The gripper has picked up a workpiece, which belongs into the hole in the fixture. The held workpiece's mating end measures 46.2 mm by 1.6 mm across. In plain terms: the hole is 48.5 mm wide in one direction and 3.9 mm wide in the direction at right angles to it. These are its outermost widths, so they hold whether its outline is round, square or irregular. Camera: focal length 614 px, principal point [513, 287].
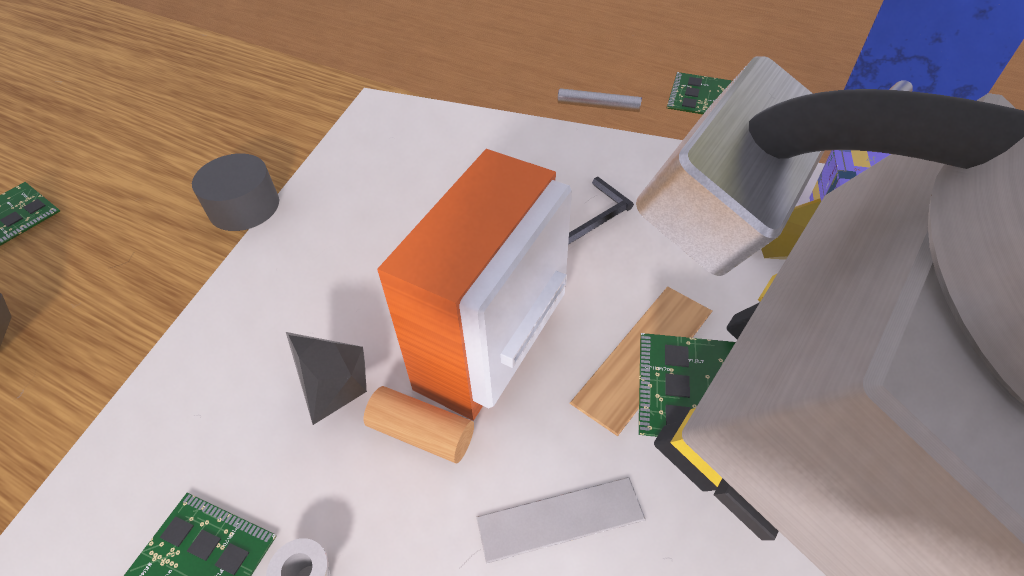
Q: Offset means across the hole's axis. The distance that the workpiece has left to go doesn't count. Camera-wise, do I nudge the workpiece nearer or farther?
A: farther
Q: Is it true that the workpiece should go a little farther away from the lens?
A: Yes
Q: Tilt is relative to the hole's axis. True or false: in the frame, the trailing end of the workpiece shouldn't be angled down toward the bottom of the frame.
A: False
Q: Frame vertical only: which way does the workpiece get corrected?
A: Toward the top
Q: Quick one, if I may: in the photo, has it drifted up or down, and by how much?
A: Down, 7 mm
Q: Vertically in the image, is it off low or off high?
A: Low
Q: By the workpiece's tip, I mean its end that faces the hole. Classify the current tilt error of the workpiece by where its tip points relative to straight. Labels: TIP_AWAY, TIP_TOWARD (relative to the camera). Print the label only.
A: TIP_TOWARD
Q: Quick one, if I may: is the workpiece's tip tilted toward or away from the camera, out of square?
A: Toward
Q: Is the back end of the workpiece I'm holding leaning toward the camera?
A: No.
